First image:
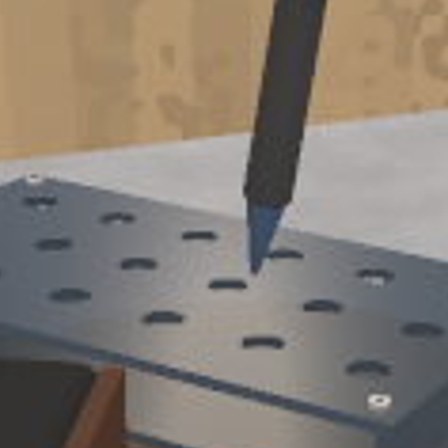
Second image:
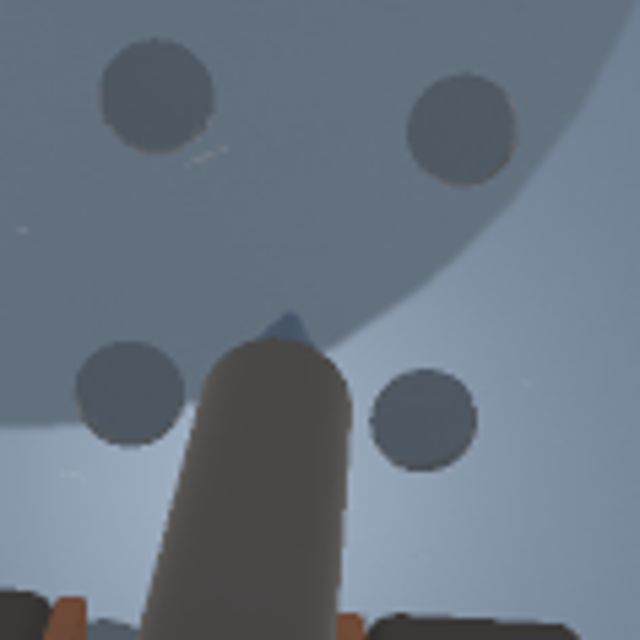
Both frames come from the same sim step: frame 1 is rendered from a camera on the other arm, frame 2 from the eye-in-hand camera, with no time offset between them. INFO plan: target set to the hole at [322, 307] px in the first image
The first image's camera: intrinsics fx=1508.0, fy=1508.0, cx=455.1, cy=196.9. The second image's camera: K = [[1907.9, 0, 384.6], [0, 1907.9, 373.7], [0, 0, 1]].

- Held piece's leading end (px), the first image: [254, 273]
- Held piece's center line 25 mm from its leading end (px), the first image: [274, 153]
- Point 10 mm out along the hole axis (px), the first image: [324, 261]
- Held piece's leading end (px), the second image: [290, 322]
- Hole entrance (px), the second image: [129, 394]
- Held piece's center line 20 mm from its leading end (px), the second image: [271, 434]
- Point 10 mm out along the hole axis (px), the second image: [125, 434]
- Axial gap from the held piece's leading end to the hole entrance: 8 mm
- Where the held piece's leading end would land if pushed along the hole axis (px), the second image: [285, 296]
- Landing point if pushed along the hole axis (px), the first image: [253, 309]
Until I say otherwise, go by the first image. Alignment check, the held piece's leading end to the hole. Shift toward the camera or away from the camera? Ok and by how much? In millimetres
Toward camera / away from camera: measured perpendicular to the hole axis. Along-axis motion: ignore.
2 mm away
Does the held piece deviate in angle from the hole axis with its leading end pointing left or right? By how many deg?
8° left
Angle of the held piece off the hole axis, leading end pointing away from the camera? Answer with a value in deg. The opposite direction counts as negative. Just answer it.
-3
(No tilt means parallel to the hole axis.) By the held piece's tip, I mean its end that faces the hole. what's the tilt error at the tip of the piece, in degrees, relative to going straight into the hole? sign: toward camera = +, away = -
+3°
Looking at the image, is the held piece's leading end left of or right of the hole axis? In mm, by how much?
14 mm left
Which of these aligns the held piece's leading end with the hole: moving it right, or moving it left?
Right
